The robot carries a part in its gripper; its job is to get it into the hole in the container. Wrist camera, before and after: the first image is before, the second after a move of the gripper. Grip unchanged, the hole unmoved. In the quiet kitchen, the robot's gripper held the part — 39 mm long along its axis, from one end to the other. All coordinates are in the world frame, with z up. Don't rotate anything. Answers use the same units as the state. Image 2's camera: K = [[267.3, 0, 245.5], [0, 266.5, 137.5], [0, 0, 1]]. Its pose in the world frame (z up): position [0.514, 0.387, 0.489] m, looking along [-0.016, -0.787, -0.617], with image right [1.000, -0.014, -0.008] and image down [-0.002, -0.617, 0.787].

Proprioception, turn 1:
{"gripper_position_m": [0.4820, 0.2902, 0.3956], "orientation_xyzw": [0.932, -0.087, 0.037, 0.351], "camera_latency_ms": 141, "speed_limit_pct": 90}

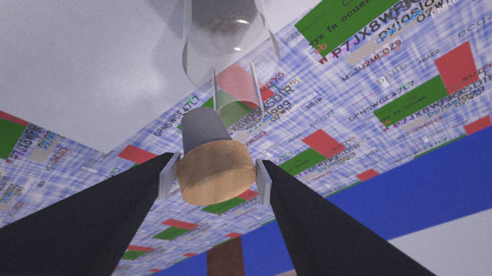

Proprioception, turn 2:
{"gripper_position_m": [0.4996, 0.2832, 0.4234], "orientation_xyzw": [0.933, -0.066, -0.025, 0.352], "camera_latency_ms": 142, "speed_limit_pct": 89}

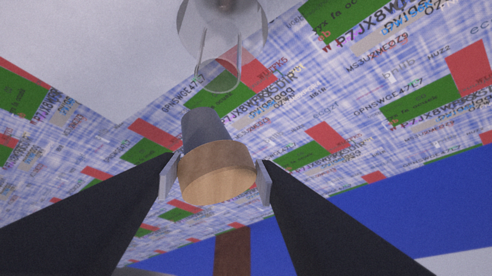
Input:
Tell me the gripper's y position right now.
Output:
0.2832 m
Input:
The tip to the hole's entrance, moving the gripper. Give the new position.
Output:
[0.5061, 0.2823, 0.3886]
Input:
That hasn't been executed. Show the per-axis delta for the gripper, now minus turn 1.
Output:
[0.0176, -0.0070, 0.0278]
